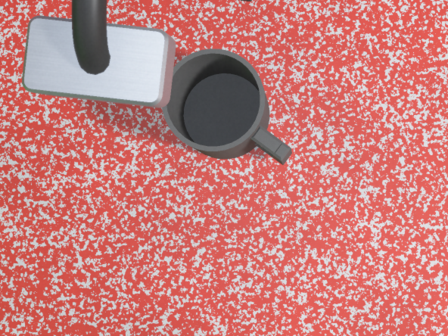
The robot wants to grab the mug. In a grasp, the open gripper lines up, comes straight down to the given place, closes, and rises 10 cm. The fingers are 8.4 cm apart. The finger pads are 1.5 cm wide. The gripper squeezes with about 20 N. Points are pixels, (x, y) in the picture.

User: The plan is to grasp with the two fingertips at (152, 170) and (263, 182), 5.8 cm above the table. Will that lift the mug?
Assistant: No.
